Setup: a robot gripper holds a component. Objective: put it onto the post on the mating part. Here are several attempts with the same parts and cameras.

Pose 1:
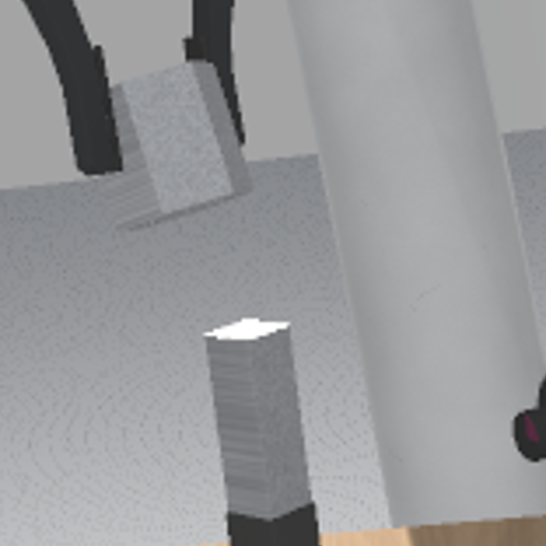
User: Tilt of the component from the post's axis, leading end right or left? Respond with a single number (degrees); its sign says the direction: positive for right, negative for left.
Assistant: +10.4

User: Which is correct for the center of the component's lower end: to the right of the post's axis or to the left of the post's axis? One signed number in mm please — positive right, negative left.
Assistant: -8.9

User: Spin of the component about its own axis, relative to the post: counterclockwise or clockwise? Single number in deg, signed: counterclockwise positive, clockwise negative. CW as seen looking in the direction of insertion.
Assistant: 0.0

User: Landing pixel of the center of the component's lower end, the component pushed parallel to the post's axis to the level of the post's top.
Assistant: (202, 331)

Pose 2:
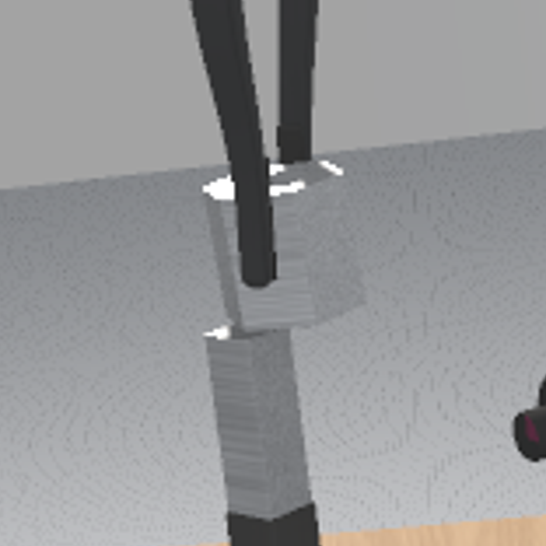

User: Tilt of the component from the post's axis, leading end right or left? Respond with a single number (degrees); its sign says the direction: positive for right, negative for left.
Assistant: +2.9

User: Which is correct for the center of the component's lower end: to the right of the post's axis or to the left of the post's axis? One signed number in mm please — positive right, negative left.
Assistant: +10.4

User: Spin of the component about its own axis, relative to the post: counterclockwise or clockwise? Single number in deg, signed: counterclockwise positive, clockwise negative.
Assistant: +28.6

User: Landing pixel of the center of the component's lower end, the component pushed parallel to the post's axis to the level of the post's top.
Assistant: (296, 317)

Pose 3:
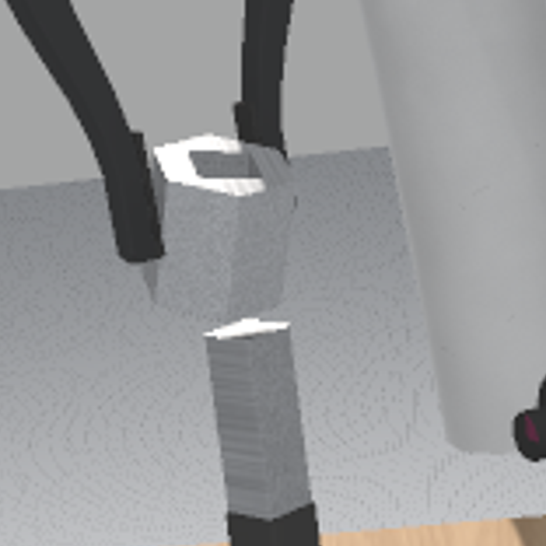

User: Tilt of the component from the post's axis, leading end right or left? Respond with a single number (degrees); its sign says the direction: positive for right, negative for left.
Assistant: -12.6

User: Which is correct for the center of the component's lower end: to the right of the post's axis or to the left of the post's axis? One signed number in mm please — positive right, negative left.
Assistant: -6.2

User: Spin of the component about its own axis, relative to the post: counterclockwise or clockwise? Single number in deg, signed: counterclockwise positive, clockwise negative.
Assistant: -33.4

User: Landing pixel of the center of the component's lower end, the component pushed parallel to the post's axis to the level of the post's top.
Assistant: (216, 331)
